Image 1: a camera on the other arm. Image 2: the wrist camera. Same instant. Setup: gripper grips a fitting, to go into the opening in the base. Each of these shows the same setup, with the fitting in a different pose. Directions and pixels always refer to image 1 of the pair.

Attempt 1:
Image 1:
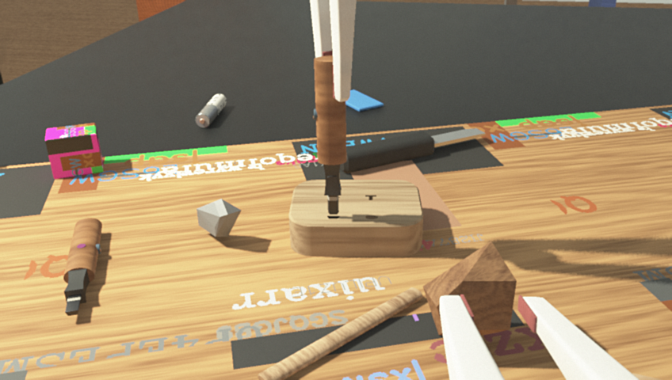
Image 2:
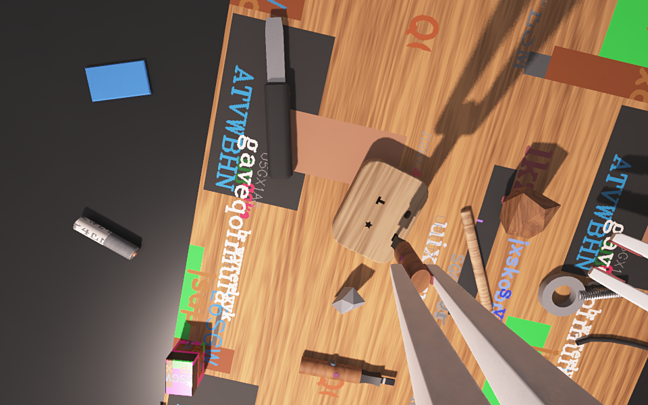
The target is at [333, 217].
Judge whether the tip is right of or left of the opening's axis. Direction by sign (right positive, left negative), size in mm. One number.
0.0
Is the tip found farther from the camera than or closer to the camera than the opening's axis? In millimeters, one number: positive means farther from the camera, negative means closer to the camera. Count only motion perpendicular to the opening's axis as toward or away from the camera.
0.0
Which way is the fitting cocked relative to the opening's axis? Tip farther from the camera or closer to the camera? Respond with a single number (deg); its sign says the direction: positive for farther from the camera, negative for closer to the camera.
0

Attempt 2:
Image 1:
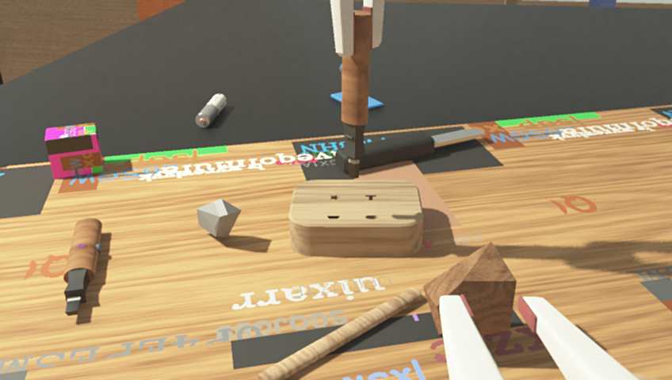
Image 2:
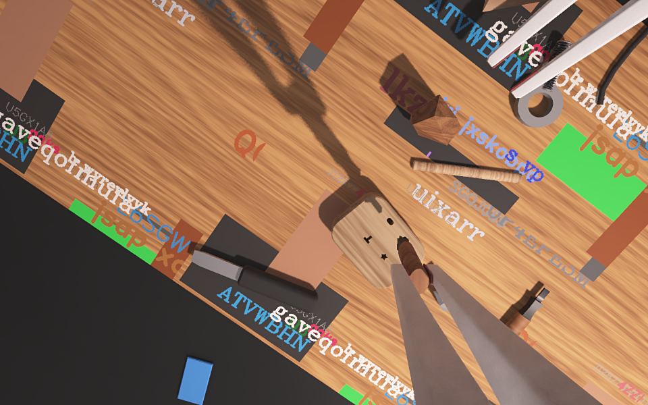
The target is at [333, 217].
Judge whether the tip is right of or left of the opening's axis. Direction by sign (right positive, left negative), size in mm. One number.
9.1
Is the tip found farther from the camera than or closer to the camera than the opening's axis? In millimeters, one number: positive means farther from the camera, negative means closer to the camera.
1.0
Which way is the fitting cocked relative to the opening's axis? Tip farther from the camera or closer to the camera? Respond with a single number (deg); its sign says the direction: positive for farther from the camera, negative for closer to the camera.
-1

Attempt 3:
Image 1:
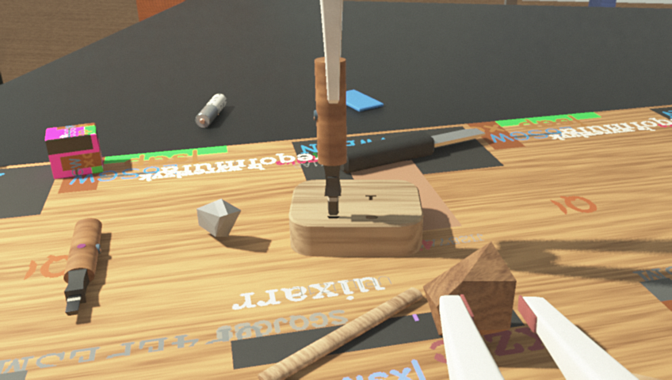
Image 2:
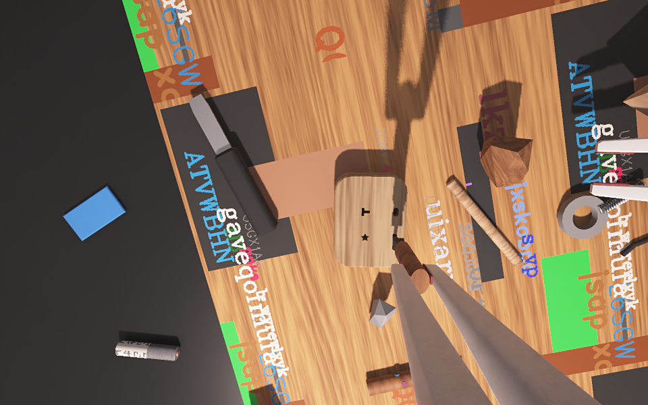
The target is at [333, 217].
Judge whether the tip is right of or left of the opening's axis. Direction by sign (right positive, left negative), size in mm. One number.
0.0
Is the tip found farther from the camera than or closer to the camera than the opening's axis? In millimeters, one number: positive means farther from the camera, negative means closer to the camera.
0.0
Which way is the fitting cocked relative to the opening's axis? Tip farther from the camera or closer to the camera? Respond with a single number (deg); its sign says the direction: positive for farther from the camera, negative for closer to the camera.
0

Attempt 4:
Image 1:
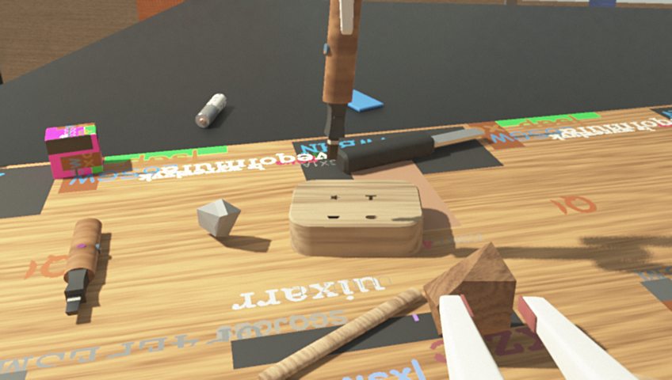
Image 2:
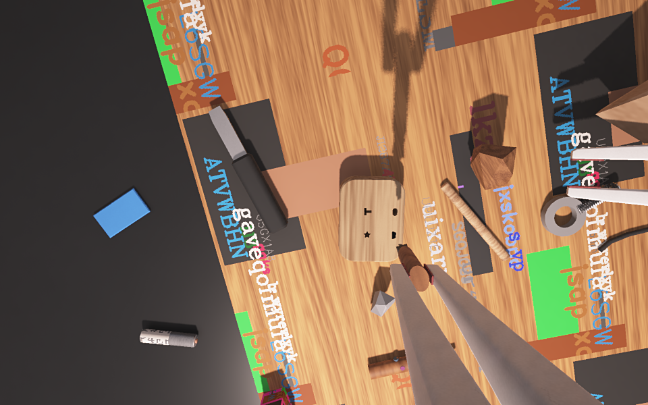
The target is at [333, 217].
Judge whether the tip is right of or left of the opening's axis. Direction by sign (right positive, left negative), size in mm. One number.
0.1
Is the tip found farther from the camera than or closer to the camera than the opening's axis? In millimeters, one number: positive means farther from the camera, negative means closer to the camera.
0.0
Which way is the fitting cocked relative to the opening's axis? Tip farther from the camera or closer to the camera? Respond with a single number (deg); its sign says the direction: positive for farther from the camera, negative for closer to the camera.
-3
